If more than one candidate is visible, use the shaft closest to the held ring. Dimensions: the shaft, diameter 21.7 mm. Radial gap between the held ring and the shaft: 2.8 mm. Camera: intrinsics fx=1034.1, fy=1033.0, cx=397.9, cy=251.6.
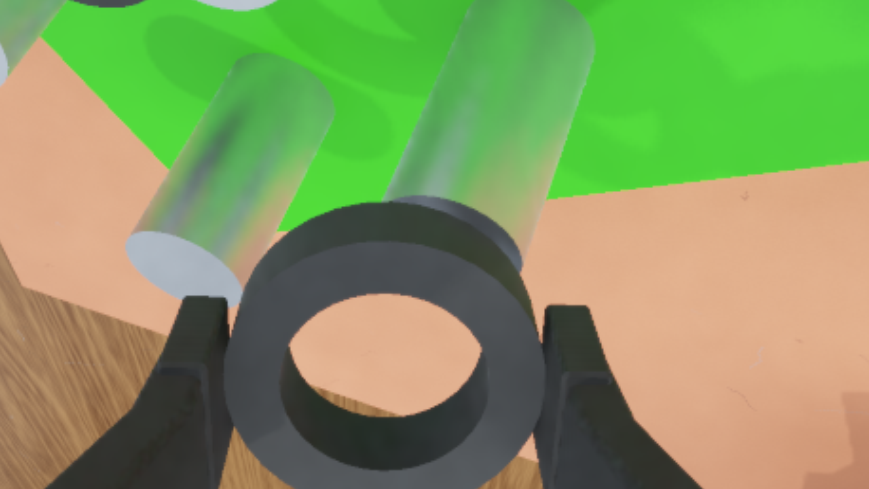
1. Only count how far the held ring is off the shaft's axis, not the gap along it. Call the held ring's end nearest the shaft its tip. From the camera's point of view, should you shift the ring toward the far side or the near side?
The near side
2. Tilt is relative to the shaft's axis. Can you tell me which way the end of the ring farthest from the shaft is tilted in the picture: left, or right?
Right
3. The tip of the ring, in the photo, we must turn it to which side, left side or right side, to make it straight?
right
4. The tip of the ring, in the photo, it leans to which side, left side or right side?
left
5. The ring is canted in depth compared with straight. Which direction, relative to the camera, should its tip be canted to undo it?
Toward the camera
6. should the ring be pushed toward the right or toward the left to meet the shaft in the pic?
toward the right
